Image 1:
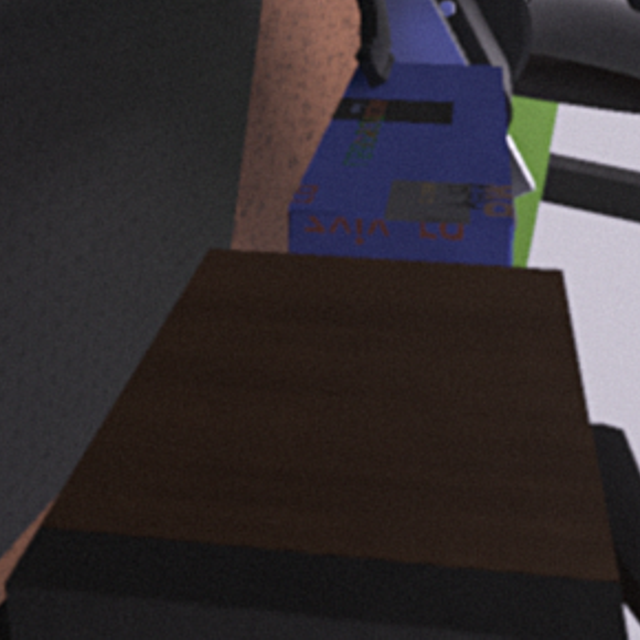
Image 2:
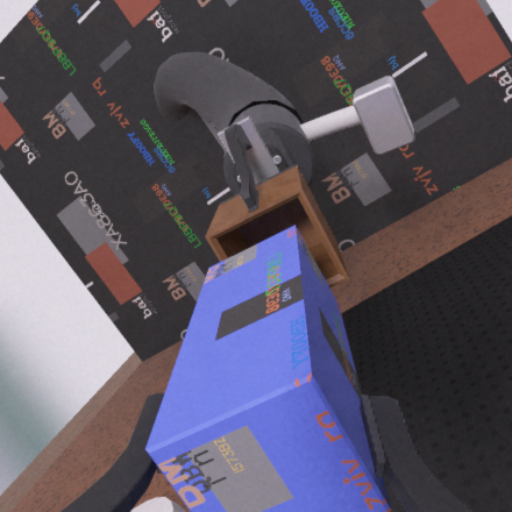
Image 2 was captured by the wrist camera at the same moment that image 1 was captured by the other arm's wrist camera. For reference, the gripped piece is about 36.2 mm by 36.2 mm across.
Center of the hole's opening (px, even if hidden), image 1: [381, 411]
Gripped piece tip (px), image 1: [397, 318]
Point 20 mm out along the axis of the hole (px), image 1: [394, 328]
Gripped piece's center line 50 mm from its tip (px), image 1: [418, 191]
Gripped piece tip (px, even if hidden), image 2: [274, 285]
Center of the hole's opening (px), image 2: [278, 258]
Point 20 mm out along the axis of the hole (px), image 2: [278, 278]
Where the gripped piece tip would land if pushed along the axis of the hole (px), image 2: [275, 259]
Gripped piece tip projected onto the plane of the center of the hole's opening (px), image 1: [381, 420]
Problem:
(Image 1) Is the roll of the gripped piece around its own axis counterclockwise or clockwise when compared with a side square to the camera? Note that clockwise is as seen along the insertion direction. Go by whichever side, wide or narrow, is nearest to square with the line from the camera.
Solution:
Clockwise
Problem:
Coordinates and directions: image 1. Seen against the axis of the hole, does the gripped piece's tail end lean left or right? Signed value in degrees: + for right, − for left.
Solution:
+0.1
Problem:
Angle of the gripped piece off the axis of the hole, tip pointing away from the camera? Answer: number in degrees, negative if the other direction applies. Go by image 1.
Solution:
+0.1
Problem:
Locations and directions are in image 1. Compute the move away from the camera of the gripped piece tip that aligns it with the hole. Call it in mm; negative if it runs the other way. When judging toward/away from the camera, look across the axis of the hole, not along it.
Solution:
-1.5
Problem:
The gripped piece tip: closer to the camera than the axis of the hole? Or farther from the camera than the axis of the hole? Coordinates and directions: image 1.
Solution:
Farther
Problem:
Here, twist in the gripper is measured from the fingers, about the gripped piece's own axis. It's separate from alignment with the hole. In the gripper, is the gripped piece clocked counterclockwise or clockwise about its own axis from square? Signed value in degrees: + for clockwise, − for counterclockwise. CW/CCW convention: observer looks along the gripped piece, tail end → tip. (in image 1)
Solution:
-28.8
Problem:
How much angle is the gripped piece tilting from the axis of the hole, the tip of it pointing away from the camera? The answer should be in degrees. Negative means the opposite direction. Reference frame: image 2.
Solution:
+0.1
